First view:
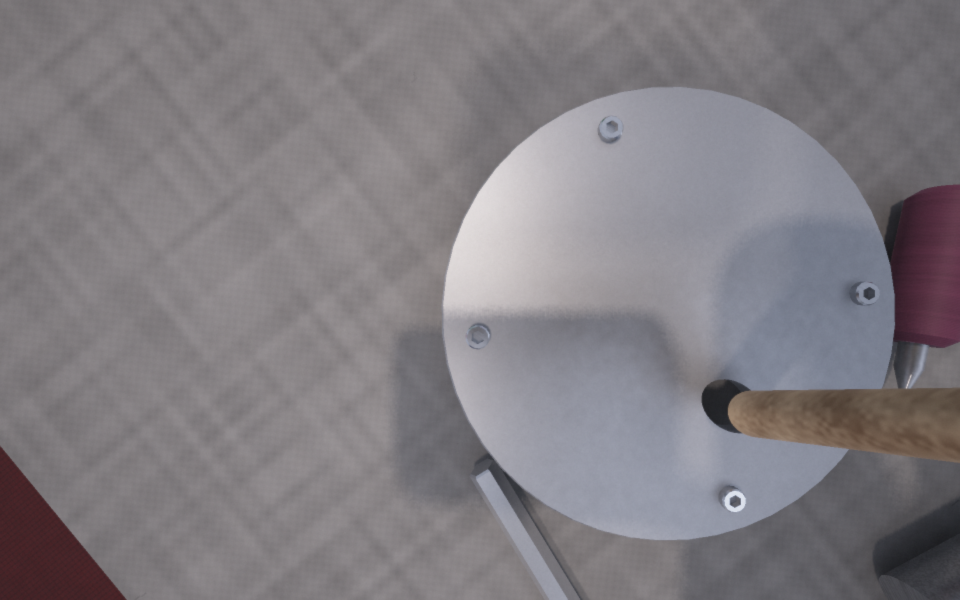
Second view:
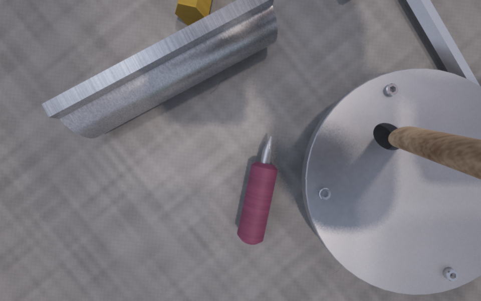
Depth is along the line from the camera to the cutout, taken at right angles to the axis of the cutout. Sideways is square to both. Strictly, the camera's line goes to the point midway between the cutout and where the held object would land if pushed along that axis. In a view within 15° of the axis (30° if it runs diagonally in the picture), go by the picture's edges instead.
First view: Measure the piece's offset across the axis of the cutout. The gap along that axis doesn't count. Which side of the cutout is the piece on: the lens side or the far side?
the lens side
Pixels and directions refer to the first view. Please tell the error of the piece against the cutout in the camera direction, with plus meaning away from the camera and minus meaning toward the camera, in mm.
-1.0 mm
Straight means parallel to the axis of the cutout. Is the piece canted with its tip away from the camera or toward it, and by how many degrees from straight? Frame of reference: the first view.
Tip toward the camera, 3°
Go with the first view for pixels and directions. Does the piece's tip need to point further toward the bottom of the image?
No
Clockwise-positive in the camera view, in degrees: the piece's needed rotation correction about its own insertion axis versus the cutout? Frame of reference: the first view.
33°
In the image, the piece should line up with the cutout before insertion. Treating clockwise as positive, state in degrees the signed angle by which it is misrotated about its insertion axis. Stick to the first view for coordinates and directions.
-33°
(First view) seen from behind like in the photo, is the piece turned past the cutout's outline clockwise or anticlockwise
anticlockwise
